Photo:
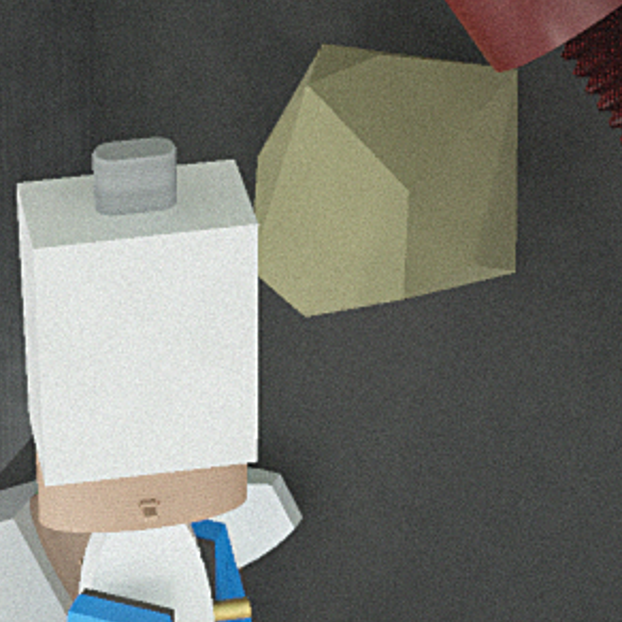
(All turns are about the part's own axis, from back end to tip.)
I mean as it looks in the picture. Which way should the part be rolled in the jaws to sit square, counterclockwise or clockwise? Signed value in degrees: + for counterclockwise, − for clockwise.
-31
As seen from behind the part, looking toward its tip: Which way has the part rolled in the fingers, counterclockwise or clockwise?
clockwise
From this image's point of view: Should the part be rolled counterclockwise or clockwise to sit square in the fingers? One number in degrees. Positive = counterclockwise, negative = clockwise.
-31
